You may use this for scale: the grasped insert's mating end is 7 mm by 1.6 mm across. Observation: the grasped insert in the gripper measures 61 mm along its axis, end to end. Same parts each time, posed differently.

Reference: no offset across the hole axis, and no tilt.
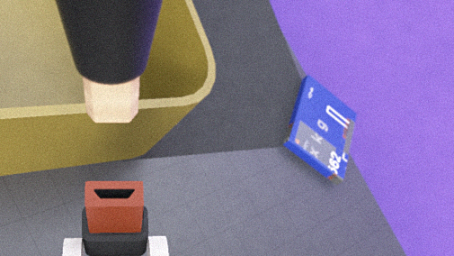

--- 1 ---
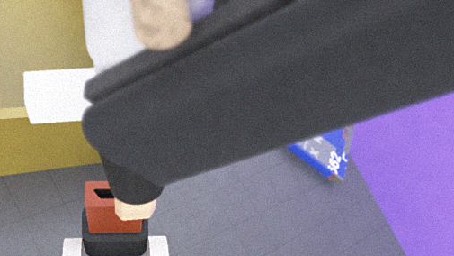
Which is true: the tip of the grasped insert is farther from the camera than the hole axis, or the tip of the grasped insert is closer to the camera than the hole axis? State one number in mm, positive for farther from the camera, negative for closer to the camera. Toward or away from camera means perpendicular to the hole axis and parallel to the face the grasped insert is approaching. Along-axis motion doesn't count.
-4
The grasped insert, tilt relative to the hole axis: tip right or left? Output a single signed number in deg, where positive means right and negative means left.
0
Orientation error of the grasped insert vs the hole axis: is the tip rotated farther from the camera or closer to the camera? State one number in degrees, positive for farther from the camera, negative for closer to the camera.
0
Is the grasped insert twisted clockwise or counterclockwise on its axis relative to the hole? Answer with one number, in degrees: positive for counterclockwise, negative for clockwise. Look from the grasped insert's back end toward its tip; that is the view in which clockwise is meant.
4
